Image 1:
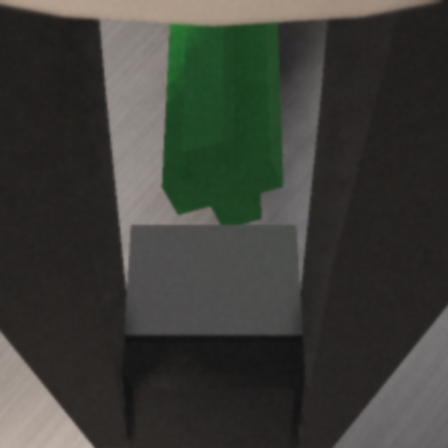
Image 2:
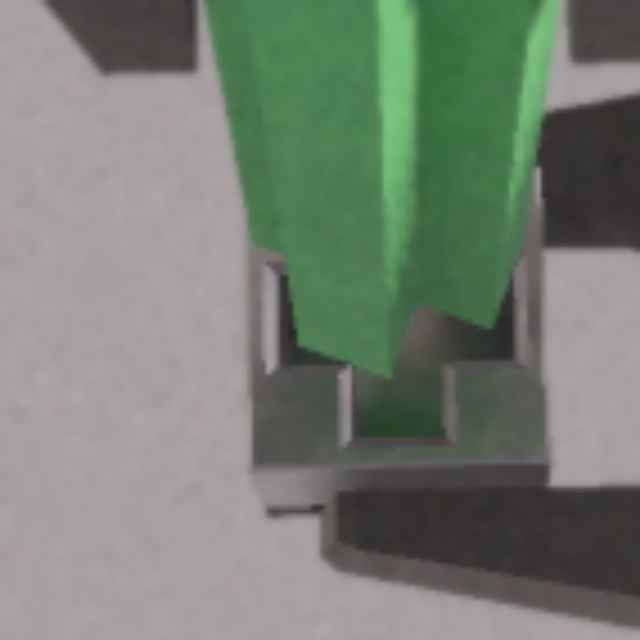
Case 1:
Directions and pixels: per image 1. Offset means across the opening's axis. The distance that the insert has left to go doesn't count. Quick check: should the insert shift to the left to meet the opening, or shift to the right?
It should shift to the left.

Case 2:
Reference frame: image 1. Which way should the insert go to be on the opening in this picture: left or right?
left

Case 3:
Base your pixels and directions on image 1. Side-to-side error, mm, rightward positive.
1 mm
